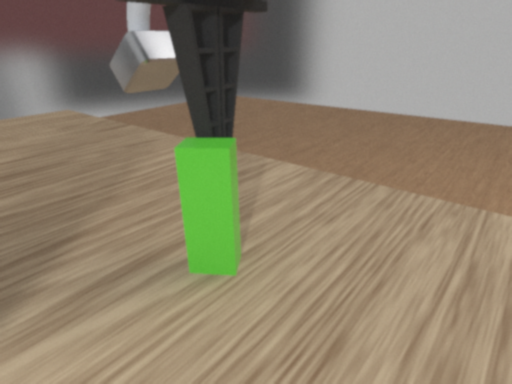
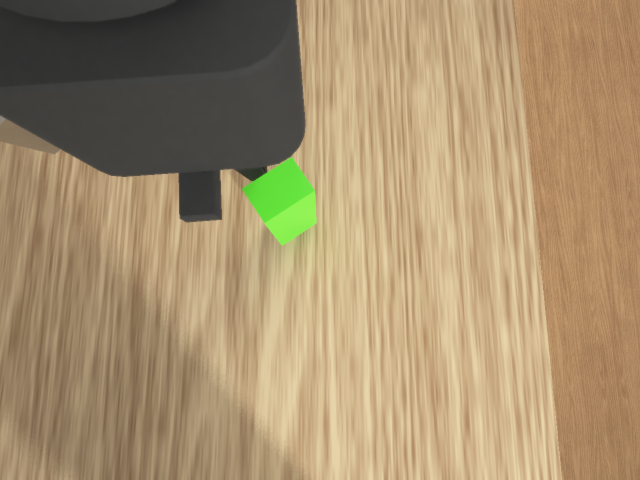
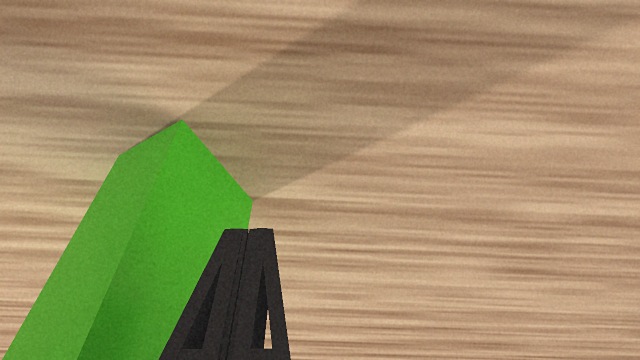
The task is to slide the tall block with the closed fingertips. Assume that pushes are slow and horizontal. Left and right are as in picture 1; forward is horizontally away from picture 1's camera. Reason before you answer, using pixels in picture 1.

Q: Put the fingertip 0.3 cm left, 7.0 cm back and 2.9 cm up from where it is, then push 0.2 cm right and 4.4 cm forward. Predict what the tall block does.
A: Center of mass: [211, 208]
Path: [190, 191] to [207, 157]
The push is 6.9 cm up, and the edge of the base is 1.0 cm past the center of mass.
Tipping takes table friction over about 0.1, and most tables have more.
Answer: It starts to tip over.
